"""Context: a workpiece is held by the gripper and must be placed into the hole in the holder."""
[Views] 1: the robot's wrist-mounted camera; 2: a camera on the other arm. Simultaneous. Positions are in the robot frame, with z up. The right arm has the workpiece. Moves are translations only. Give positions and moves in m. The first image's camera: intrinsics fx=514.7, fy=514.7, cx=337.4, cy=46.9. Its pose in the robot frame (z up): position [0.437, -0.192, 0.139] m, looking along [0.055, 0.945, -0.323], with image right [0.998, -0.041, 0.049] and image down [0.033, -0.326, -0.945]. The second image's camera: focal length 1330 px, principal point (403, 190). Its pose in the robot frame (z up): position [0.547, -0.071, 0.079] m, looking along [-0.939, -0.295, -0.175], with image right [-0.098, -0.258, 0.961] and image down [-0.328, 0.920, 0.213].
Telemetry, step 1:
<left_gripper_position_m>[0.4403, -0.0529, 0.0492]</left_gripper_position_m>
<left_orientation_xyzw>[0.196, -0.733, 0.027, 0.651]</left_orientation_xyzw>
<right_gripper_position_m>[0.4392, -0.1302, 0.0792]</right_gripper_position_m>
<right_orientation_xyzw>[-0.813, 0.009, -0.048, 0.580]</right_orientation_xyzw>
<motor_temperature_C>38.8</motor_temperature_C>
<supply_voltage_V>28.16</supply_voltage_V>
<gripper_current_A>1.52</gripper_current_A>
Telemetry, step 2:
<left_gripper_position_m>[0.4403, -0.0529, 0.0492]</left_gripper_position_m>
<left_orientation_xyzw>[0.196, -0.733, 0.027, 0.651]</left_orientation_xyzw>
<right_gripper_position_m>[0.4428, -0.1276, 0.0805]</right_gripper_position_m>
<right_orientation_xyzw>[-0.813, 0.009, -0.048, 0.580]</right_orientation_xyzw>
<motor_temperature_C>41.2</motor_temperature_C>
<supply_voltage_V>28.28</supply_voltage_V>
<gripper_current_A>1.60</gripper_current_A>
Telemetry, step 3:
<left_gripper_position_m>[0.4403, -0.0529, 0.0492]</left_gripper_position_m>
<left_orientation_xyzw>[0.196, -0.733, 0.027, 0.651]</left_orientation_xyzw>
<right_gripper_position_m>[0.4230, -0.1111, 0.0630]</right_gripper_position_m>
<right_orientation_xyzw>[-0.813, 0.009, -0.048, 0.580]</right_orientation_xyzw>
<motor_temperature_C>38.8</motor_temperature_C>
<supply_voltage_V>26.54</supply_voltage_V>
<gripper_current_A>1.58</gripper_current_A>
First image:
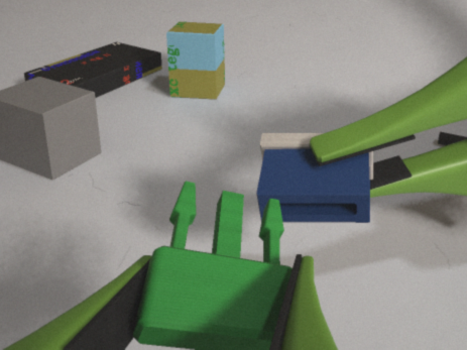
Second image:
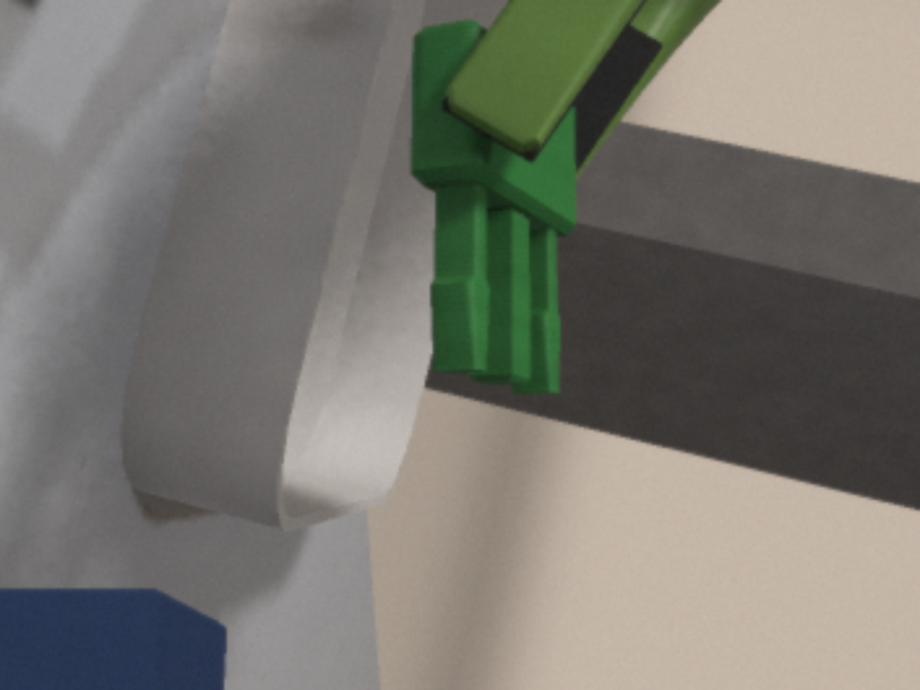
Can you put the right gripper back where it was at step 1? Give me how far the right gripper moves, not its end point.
[0.0162, -0.0191, 0.0162]
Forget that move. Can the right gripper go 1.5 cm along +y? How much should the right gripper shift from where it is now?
[0.0000, 0.0150, 0.0000]
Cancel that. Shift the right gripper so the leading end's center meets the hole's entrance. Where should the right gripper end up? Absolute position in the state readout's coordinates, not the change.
[0.4424, -0.0830, 0.0395]
